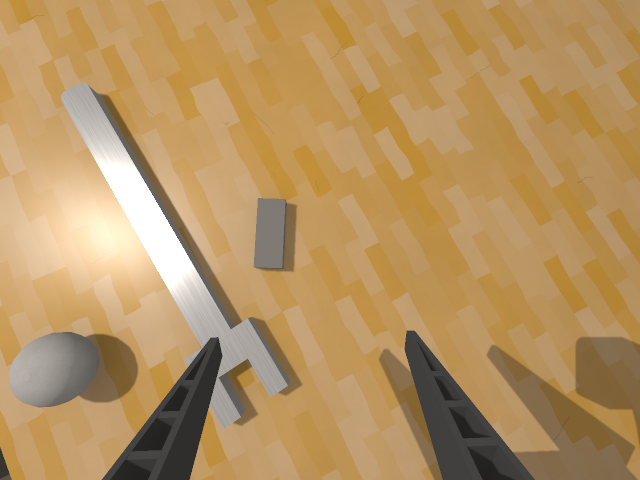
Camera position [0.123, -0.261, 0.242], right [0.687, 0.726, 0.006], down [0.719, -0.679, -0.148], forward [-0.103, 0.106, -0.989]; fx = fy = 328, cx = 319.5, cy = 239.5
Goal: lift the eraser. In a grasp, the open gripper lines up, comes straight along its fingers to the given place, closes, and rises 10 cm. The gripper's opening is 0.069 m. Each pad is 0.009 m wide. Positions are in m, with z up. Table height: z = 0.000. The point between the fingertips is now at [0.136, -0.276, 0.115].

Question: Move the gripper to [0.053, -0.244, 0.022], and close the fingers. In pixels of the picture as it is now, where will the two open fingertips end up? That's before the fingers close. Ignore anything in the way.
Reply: [216, 198] and [316, 195]

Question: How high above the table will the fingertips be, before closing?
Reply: 0.022 m

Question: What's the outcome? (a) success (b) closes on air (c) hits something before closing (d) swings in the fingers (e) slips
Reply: b
